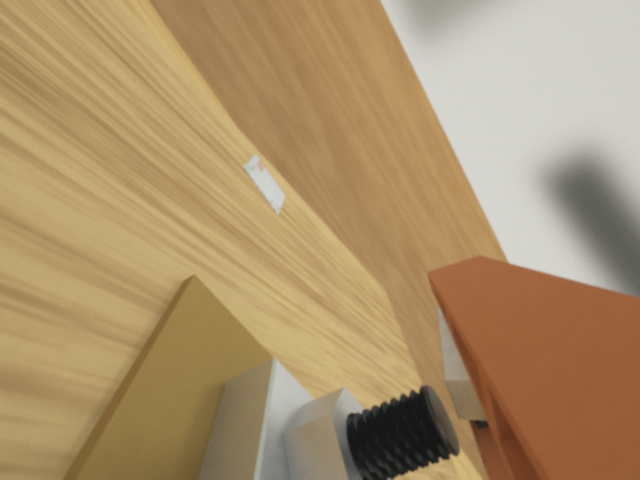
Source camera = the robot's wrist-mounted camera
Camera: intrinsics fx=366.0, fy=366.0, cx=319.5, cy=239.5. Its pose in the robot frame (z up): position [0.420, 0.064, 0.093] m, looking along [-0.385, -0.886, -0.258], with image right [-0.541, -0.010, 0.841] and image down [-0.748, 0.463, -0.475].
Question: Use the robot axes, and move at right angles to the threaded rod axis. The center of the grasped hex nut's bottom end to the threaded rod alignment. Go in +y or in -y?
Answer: +y

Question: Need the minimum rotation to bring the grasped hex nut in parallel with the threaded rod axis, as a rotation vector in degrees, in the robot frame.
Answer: [17, 11, 0]

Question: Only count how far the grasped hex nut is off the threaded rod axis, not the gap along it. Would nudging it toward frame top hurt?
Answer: Yes

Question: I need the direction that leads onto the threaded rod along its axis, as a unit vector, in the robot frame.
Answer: [0.00, 0.00, -1.00]

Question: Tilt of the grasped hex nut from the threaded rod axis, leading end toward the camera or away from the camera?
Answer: Away

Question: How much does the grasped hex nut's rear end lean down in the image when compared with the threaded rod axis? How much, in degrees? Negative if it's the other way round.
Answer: 20

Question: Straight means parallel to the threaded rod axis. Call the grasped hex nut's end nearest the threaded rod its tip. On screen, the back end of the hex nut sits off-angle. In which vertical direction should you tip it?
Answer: Up
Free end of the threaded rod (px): [443, 417]
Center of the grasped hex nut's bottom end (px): [450, 349]
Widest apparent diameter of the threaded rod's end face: 74 px
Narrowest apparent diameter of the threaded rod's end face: 11 px
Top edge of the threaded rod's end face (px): [428, 385]
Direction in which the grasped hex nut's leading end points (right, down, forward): [-0.89, 0.17, 0.42]
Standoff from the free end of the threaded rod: 10.2 mm
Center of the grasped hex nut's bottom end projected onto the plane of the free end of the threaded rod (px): [418, 363]
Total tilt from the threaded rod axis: 20 deg
